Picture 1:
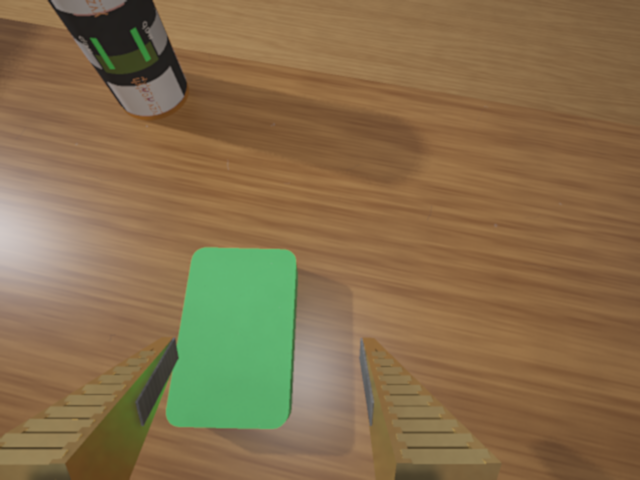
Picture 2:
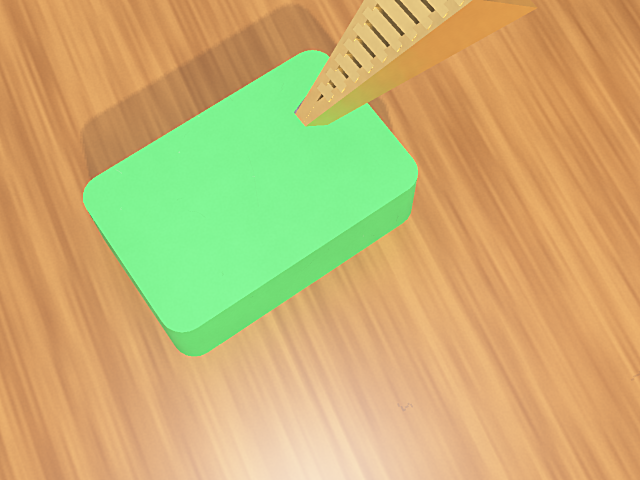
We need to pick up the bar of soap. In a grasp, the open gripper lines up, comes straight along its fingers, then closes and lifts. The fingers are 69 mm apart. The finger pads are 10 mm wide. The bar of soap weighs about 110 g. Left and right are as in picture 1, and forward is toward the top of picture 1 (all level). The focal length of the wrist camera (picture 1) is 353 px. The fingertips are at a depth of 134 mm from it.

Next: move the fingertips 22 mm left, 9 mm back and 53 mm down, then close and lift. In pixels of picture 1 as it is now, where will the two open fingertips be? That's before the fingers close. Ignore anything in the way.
(168, 377) and (304, 377)

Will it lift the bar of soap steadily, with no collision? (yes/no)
yes

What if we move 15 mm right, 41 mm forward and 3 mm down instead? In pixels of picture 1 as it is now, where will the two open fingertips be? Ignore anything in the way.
(230, 250) and (390, 251)

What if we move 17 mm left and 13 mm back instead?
(123, 384) and (313, 384)
